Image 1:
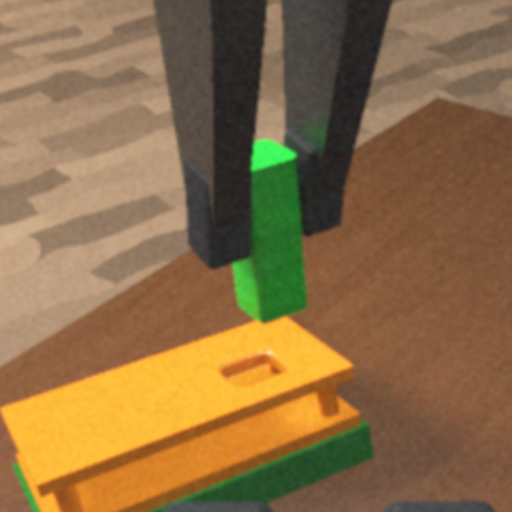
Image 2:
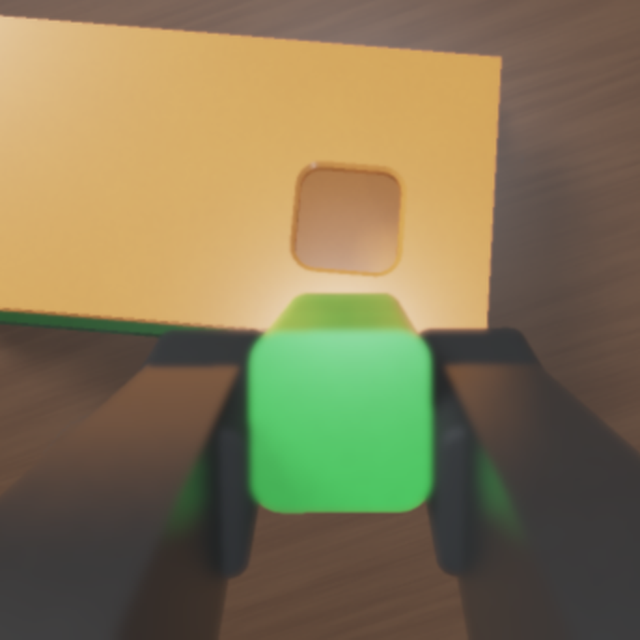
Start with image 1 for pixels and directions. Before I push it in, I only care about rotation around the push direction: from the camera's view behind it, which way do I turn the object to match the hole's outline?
Clockwise

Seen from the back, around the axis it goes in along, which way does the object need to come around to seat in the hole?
Clockwise

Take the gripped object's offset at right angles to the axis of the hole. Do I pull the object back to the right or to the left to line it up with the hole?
left

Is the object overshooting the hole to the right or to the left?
right

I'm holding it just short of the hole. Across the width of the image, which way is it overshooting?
To the right.

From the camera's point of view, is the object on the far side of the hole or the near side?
The near side

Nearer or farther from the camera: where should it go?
farther

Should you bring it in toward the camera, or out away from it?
Out away from it

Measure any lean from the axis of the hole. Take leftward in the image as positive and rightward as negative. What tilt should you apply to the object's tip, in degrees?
-3°

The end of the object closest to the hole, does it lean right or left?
It leans left.

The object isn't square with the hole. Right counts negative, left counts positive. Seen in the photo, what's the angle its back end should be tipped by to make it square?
3°

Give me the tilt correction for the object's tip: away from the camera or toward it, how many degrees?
Toward the camera, 8°
